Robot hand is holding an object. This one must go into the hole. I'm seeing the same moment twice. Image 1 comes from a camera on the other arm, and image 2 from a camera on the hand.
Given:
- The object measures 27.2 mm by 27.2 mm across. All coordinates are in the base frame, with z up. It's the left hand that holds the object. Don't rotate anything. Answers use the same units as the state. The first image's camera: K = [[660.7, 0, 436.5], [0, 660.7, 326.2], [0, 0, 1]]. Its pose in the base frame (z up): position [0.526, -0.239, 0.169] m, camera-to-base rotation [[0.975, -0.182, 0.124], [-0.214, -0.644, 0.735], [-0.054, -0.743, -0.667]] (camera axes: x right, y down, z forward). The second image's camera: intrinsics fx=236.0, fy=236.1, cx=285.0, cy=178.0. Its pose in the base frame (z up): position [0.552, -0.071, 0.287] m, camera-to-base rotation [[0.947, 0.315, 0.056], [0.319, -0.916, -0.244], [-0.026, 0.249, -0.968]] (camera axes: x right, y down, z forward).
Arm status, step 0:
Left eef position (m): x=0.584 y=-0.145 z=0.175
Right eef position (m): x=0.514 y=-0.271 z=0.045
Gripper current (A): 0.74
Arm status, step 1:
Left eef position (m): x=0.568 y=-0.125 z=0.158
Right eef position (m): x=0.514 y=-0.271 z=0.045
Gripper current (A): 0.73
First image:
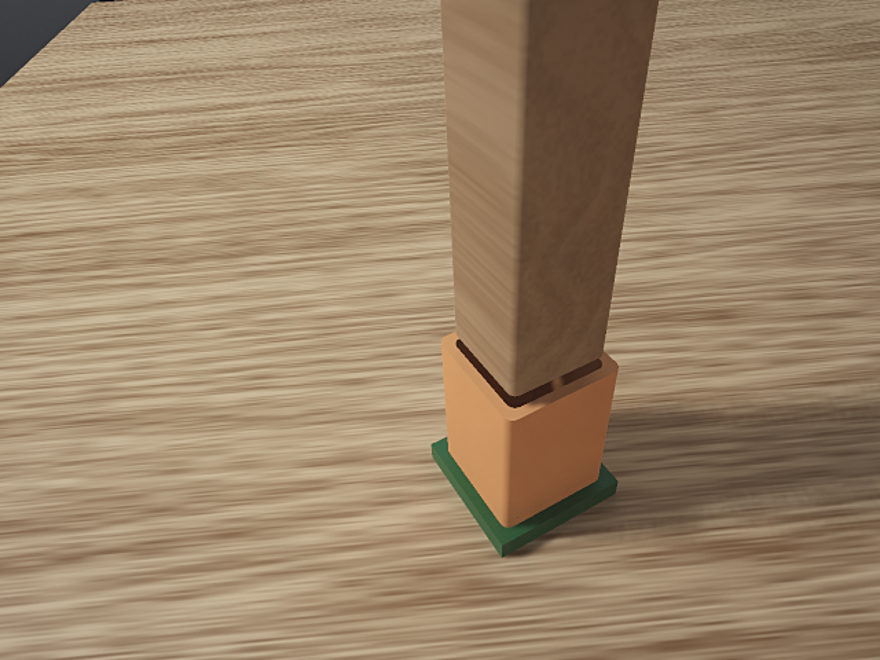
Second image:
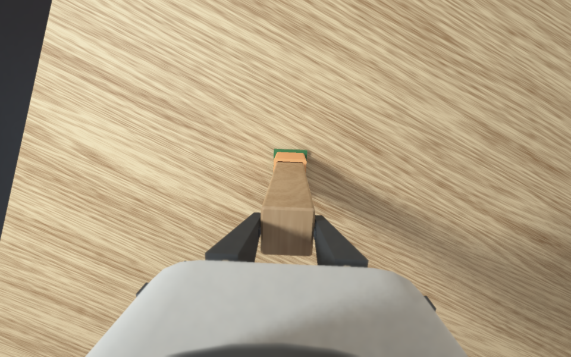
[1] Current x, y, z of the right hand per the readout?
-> x=0.514 y=-0.271 z=0.045
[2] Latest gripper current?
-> 0.73 A
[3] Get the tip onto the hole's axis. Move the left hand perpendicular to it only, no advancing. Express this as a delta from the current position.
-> x=0.000 y=0.000 z=0.000
